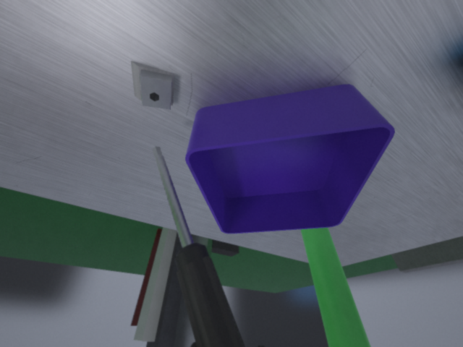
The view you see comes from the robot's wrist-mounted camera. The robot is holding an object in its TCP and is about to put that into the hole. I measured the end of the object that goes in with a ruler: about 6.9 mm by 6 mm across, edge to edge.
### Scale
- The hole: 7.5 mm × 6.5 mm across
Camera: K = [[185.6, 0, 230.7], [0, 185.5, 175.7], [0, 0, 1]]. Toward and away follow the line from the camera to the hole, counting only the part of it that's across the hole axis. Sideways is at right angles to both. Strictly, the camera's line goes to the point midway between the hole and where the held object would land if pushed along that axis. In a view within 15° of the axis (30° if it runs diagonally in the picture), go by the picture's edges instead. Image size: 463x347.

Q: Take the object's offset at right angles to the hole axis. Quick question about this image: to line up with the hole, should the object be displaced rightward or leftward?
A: It should be displaced leftward.

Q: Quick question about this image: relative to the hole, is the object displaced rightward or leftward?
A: It's displaced rightward.

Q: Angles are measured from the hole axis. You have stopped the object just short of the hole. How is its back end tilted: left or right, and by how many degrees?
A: Right, 14.8°

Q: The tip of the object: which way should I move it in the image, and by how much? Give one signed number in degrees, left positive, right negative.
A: -14.8°

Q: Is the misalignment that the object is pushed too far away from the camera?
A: Yes
